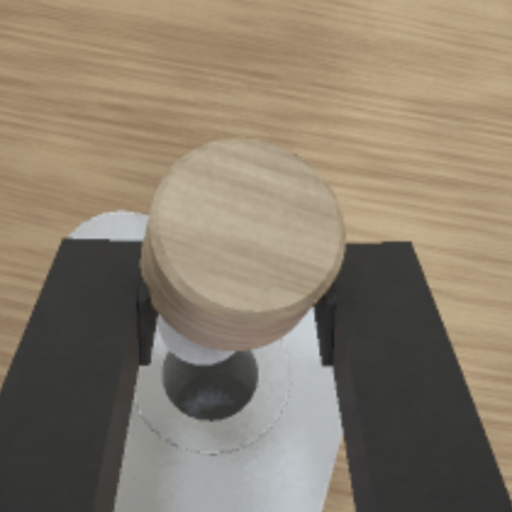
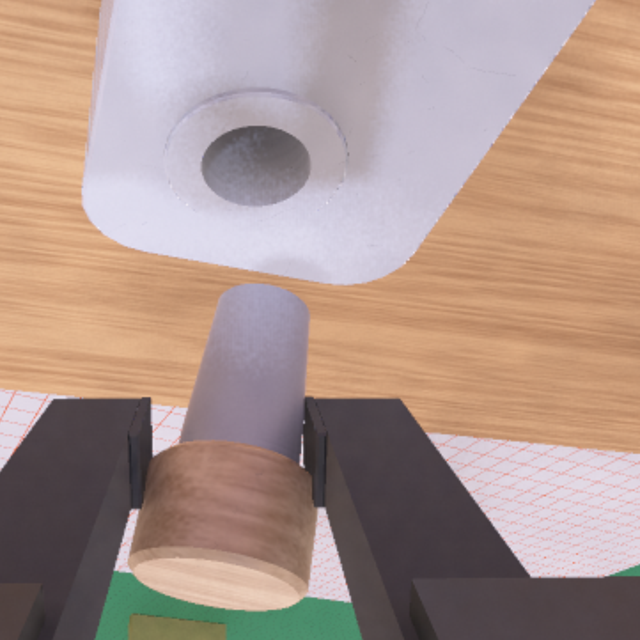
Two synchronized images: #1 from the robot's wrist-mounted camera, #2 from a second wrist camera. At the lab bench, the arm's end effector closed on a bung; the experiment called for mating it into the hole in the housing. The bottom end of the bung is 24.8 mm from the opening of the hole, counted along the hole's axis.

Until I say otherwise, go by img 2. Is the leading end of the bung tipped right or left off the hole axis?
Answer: Right
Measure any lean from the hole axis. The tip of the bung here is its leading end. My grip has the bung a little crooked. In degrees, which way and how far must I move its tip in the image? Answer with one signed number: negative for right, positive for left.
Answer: 10°
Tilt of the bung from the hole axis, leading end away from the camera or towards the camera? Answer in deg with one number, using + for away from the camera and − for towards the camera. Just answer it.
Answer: -1
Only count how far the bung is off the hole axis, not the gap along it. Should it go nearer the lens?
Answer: Yes
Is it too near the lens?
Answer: No
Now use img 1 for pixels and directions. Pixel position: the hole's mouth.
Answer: [210, 374]
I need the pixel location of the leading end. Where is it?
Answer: [201, 322]
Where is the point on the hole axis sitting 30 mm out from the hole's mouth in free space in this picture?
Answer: [205, 334]
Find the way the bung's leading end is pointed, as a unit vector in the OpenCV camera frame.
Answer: [-0.18, 0.54, 0.82]
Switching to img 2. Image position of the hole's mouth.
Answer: [256, 168]
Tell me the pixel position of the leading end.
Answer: [263, 311]
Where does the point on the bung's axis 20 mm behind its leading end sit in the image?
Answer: [242, 434]
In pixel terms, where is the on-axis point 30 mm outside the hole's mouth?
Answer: [260, 328]
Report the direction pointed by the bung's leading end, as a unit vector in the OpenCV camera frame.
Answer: [0.14, -0.89, 0.44]
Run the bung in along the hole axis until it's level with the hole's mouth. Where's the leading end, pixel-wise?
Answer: [260, 183]
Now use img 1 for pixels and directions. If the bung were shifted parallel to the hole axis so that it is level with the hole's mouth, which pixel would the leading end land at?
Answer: [206, 356]
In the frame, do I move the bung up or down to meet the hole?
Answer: down
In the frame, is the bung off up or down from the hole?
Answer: up
